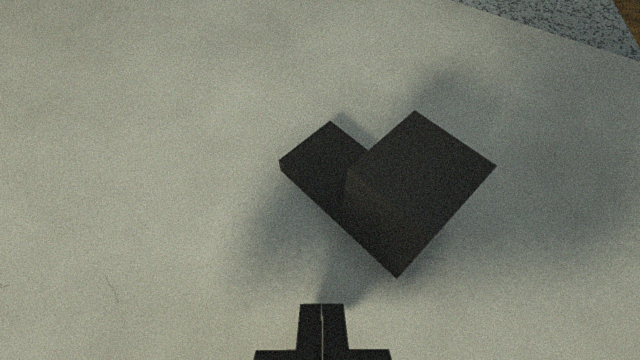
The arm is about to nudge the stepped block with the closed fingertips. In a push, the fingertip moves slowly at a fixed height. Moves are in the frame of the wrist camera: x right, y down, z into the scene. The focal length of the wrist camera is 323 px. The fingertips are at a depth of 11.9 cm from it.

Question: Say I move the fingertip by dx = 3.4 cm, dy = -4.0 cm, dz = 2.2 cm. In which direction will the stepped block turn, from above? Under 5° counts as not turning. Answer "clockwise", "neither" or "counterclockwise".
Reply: counterclockwise

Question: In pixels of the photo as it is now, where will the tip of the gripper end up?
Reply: (399, 203)
